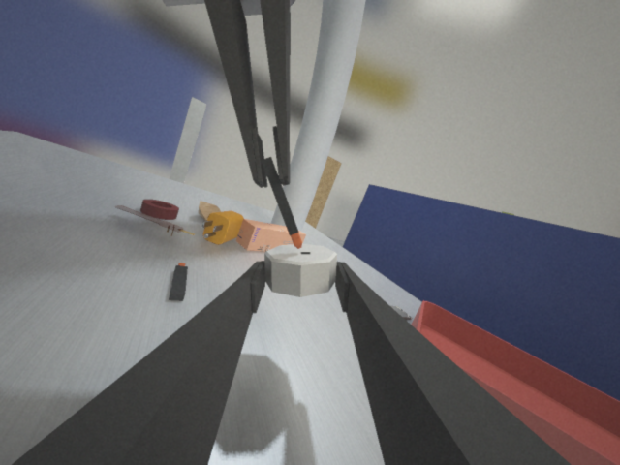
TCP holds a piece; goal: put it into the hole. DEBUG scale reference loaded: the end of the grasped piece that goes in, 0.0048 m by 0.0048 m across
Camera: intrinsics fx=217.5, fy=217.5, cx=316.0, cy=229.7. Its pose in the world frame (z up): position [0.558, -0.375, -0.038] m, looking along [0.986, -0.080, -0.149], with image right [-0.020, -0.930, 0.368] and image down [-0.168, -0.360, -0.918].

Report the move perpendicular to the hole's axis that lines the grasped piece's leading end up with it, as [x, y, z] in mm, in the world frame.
[0.2, -3.1, 1.1]
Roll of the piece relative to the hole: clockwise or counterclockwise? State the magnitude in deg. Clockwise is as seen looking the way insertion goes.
Hard to tell from this view: somewhere between 32 degrees clockwise and 20 degrees counterclockwise. A closer look or another angle would help.
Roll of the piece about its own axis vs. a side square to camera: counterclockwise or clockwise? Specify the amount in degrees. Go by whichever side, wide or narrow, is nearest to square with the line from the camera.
Can't tell exactly from this view: somewhere between 23 degrees clockwise and 29 degrees counterclockwise. I'd look again from closer, or from another side.
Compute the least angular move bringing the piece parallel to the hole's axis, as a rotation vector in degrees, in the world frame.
[21, 0, 0]
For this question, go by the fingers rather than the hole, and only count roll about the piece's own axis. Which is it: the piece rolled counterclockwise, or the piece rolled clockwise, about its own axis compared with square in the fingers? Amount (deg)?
Can't tell exactly from this view: somewhere between 18 degrees clockwise and 34 degrees counterclockwise. I'd look again from closer, or from another side.
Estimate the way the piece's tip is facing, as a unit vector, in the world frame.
[0.00, -0.65, -0.76]
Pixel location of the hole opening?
[305, 252]
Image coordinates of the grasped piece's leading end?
[299, 248]
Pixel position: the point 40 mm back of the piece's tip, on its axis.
[273, 176]
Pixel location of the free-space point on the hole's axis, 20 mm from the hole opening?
[306, 216]
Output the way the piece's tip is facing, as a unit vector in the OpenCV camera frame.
[0.33, 0.93, 0.17]
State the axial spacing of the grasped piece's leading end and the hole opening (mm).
2.7 mm
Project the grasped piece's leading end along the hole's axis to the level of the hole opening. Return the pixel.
[299, 252]
